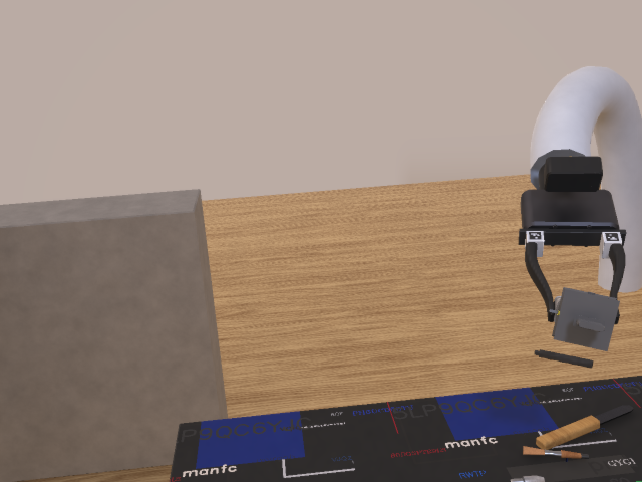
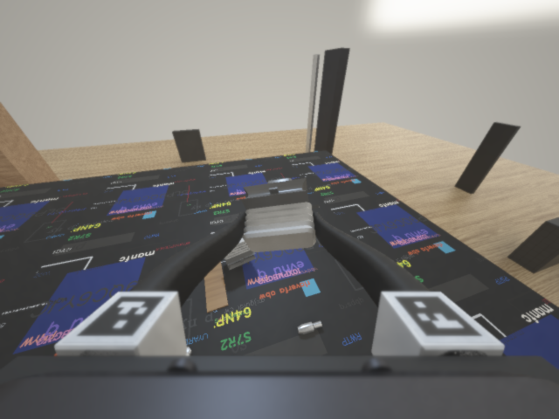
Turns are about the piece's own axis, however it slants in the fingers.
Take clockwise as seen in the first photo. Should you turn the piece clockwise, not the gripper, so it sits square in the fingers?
no
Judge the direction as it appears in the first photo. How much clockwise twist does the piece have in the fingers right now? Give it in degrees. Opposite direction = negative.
11
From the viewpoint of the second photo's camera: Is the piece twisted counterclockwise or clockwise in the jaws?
counterclockwise
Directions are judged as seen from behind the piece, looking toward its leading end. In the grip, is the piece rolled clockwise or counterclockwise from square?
counterclockwise
